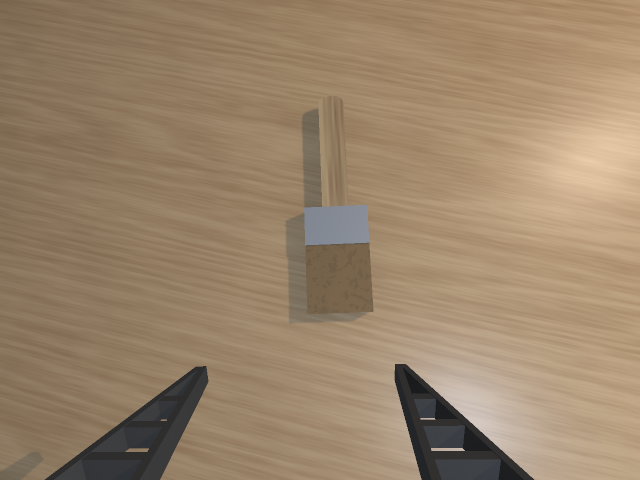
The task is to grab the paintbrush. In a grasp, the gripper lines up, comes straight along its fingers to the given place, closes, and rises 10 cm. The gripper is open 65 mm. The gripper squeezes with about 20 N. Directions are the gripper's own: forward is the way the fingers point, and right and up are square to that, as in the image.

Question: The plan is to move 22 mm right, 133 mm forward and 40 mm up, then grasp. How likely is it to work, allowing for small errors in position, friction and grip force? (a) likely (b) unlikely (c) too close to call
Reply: a
